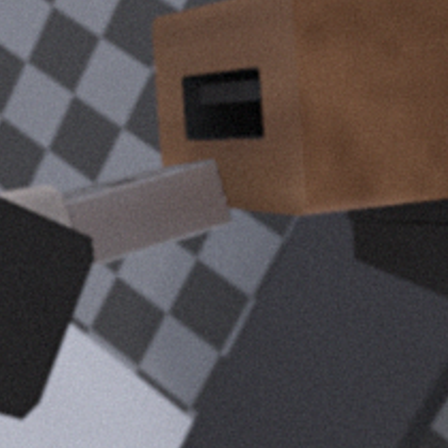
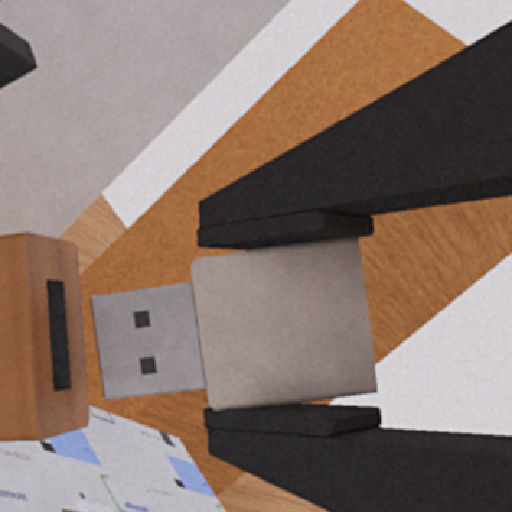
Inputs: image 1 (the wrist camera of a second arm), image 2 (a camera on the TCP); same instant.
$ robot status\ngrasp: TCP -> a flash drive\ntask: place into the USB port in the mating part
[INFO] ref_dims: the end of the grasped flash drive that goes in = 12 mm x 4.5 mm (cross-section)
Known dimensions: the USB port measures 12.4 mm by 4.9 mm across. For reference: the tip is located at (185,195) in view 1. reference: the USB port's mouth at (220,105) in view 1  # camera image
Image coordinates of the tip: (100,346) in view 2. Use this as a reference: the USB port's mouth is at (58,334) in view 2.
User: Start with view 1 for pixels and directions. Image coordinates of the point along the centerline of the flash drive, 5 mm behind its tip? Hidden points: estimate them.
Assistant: (123,213)
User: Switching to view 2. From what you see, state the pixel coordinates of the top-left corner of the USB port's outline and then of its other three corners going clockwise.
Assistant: (45,278), (64,280), (71,388), (53,392)
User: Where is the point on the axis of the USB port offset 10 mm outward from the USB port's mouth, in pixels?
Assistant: (143,328)
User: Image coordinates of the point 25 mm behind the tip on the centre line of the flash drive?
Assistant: (319,319)
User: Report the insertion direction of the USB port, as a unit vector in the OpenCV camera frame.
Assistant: [-0.92, 0.08, 0.39]
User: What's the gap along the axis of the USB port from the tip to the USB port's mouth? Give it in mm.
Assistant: 2 mm
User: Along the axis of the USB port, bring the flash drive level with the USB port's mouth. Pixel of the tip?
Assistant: (81,348)
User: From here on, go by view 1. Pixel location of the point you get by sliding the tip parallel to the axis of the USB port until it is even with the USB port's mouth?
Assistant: (216,192)
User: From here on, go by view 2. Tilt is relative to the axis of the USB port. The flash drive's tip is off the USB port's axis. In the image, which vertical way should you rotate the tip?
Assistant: Up
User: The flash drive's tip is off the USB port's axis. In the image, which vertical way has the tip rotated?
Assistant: Down
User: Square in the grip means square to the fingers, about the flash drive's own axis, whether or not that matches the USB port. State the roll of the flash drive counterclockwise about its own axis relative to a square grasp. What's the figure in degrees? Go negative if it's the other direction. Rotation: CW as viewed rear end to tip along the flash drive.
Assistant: 4
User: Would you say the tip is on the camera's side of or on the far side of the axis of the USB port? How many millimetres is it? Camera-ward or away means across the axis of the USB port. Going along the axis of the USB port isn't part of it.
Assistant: Far side, 6 mm
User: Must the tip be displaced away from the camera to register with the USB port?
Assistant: No
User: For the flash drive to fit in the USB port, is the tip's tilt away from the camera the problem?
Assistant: No
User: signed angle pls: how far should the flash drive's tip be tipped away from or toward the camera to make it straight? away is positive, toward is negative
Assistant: +9°
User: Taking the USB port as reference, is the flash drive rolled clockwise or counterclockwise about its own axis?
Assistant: Counterclockwise
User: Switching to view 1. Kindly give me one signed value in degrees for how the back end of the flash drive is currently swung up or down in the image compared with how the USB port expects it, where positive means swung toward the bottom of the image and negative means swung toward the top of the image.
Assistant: +9°
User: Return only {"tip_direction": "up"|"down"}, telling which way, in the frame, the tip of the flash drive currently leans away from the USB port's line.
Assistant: {"tip_direction": "up"}
